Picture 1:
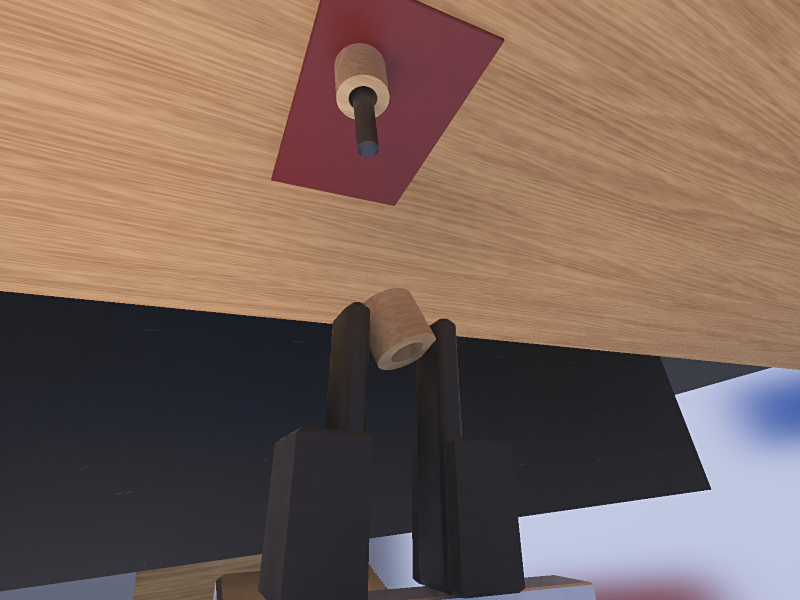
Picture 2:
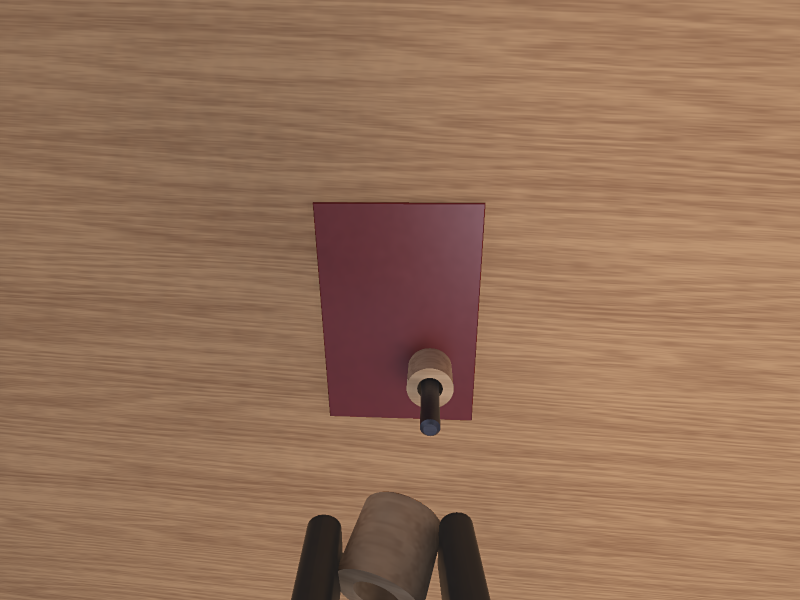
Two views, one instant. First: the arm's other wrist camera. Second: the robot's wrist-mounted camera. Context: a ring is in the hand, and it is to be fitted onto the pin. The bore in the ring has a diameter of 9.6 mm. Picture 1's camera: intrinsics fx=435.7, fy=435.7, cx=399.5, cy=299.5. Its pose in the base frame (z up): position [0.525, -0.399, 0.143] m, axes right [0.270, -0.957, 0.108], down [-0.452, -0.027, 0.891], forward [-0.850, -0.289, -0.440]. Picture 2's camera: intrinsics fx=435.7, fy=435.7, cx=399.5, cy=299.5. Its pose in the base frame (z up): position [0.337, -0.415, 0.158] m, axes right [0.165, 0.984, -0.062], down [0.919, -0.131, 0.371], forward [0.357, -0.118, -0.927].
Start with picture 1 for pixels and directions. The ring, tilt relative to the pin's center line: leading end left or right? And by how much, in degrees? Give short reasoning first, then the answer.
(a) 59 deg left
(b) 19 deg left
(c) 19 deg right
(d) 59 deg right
Leading end at [383, 306]
10 mm back along its center line: [398, 334]
If it were straight, that would be at [386, 338]
The difference has a component of 11.5 px right
At about 3.55 px/mm, that's 11.5 / 3.55 = 3.2 mm
Its back end leans asin(3.2 / 10) = 19° that way, so its leading end points left
Final answer: b
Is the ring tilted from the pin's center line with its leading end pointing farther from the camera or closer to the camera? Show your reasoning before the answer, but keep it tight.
Leading end at [383, 306]
10 mm back along its center line: [398, 334]
If it were straight, that would be at [386, 338]
The difference has a component of 0.9 px closer to the camera
At about 1.3 px/mm, that's 0.9 / 1.3 = 0.7 mm
Its back end leans asin(0.7 / 10) = 4° that way, so its leading end points farther from the camera
Final answer: farther
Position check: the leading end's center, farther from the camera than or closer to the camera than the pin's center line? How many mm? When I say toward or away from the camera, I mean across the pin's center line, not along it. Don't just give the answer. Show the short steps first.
Picture 1: leading end at [383, 306], pin at [368, 152]
Picture 2: leading end at [403, 517], pin at [430, 430]
Let g be the gap along the axis, d the offset away from picture 1's camera, and s the offset to the right in picture 1
s ≈ -0.2 mm
In picture 1 it looks 42.9 mm out along the axis: 0.71 g + 0.71 d = 42.9
In picture 2 it looks 18.1 mm out along the axis: 0.62 g - 0.72 d + 0.32 s = 18.1
Solving: g = 46.0 mm, d = 14.4 mm
Final answer: 14.4 mm farther
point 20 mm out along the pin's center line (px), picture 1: [373, 203]
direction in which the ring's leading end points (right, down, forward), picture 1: [-0.42, -0.78, 0.47]
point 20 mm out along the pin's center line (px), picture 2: [430, 476]
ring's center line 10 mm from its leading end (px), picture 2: [387, 563]
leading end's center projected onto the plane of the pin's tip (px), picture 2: [411, 394]
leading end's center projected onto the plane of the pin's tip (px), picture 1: [371, 184]
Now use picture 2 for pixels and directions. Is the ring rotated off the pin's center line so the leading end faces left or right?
right
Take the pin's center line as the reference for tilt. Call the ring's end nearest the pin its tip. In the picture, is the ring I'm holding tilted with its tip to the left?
No
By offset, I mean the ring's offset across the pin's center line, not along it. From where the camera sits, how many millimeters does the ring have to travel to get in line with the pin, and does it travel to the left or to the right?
6.3 mm, to the right
